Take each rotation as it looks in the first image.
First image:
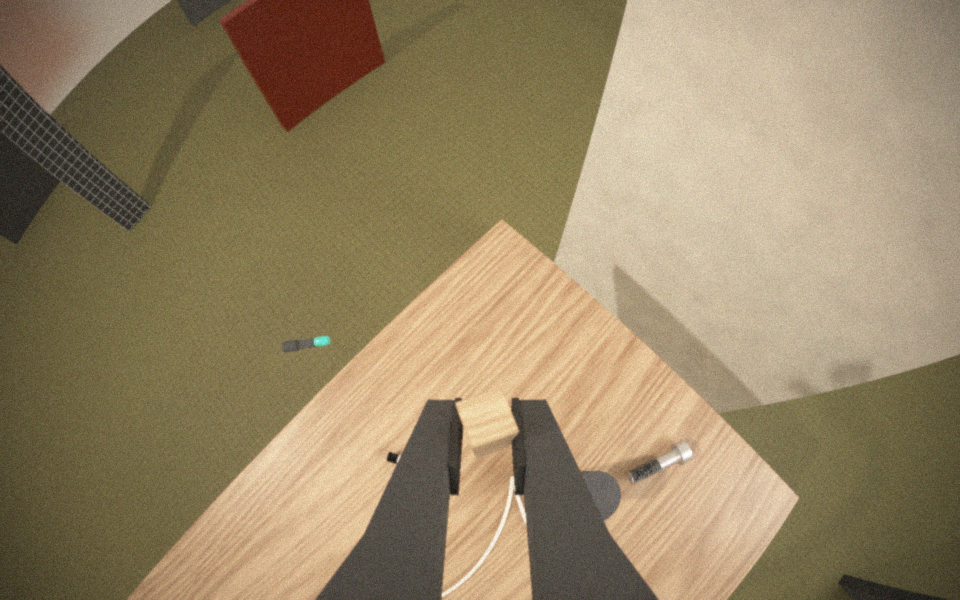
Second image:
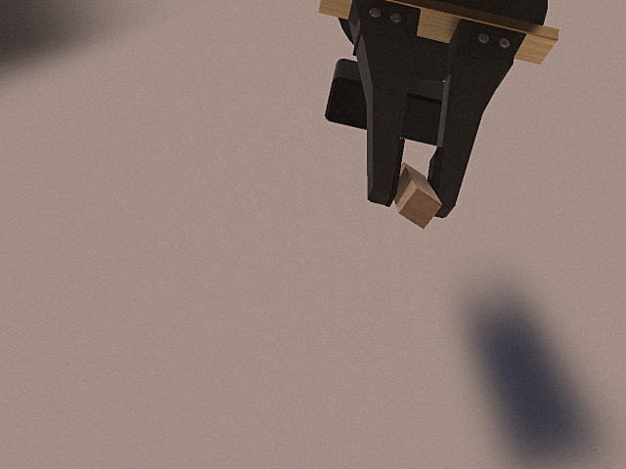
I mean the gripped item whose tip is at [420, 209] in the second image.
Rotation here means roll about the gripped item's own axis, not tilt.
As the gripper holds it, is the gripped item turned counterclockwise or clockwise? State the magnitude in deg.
Counterclockwise, 20 deg
